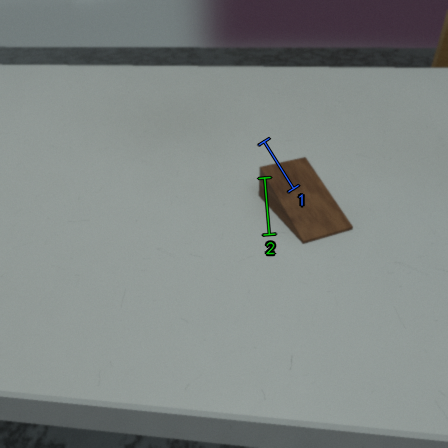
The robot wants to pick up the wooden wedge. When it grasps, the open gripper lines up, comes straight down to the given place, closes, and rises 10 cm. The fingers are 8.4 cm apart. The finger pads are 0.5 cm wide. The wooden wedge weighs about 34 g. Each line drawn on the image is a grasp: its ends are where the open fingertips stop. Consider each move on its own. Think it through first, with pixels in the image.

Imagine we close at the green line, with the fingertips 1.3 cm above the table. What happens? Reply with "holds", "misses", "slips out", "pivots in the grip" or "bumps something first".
Open fingertips: (269, 234) and (264, 177)
Way in: clear.
The fingers overlap it by 1.7 cm from their tips.
They meet a corner or a slope.
That's too steep for friction to hold.
Answer: slips out

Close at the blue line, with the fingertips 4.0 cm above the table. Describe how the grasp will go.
Open fingertips: (264, 141) and (293, 188)
Way in: clear.
Between the pads: nothing. They close 1.1 cm short of it.
Answer: The fingers miss it, and close on air.
